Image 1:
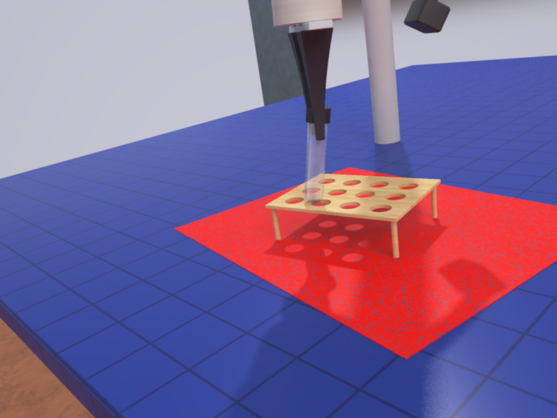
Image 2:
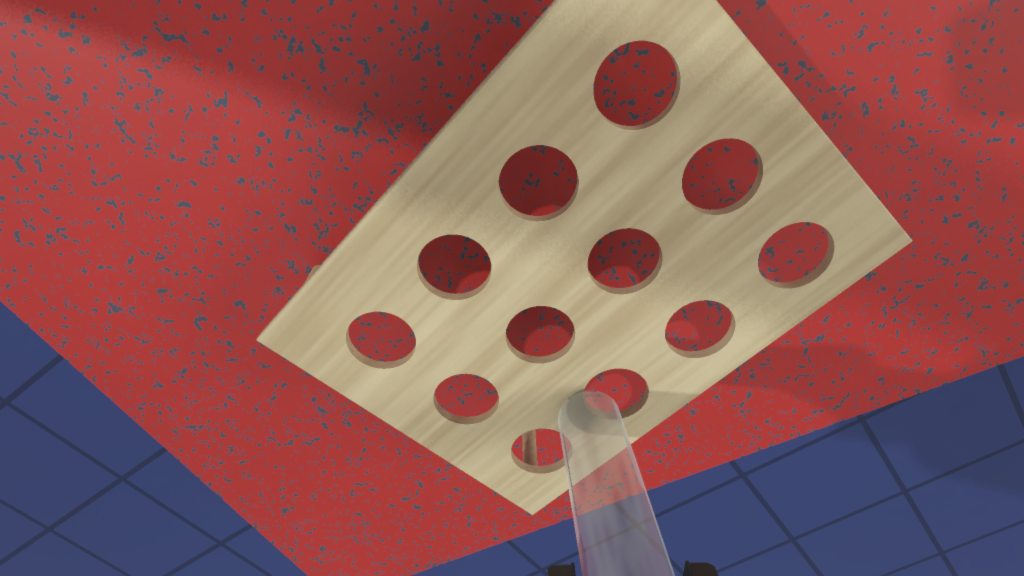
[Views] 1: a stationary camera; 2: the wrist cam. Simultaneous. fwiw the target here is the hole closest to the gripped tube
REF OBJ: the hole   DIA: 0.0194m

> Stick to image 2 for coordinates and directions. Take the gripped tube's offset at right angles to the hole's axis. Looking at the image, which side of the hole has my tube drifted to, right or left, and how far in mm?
Left, 9.2 mm
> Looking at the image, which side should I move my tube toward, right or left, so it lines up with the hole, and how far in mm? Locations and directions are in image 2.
Right, 9.2 mm
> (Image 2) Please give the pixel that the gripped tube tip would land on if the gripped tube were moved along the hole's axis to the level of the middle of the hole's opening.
(587, 409)
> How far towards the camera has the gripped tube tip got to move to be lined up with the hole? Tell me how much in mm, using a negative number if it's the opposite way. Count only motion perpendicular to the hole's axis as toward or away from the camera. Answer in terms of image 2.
3.5
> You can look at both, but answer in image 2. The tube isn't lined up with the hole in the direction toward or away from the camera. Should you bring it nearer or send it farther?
Nearer
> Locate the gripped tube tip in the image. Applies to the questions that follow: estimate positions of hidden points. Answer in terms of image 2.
(588, 415)
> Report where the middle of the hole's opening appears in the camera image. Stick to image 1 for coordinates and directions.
(321, 202)
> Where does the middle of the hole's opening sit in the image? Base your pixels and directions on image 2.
(615, 394)
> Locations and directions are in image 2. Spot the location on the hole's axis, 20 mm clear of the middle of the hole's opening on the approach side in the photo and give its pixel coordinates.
(627, 443)
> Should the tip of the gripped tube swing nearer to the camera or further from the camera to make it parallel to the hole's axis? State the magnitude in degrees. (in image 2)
Nearer, 10°
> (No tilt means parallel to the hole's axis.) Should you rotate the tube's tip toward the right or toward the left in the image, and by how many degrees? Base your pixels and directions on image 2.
Toward the right, 2°
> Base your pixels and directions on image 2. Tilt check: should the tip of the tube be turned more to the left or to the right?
right
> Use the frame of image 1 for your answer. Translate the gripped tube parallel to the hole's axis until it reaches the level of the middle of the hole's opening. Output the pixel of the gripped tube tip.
(314, 201)
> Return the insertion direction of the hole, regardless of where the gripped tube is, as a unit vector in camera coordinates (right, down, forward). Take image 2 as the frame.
[-0.01, -0.51, 0.86]
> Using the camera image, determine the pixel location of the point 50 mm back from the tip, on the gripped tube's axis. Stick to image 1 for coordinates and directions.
(316, 147)
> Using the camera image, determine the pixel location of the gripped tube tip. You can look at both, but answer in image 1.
(313, 198)
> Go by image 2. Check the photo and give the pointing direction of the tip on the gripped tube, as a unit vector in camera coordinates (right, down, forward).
[-0.02, -0.35, 0.94]
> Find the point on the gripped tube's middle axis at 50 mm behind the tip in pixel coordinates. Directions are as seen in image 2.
(618, 539)
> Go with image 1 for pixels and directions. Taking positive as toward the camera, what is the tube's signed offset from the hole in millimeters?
-7.2 mm
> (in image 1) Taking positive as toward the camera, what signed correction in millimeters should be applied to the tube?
+7.2 mm
